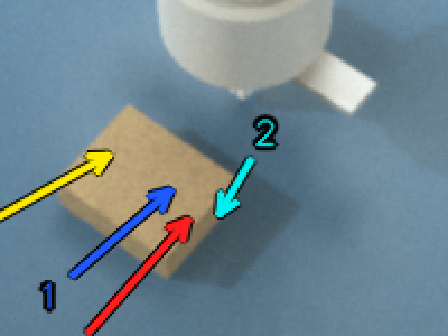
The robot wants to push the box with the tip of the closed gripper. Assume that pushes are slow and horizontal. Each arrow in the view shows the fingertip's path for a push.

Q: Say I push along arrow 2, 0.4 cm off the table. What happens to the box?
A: It slides, and turns clockwise by about 20° (seen from above).
